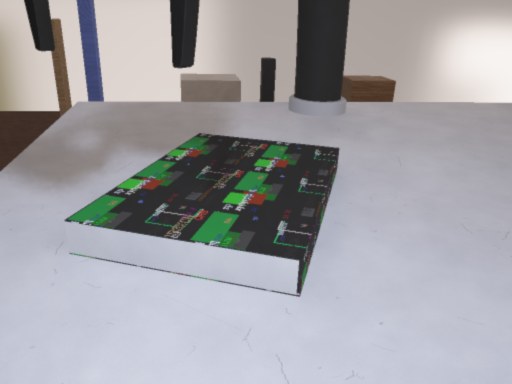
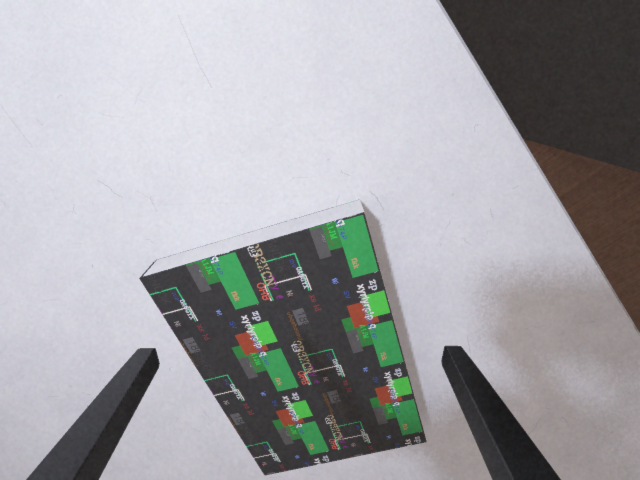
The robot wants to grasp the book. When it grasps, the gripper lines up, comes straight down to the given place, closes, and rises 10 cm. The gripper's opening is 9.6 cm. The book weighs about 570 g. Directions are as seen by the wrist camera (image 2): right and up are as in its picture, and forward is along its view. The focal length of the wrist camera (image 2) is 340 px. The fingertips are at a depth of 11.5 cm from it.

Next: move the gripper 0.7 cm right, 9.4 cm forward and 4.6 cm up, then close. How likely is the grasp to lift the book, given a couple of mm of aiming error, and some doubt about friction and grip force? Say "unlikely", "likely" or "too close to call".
unlikely
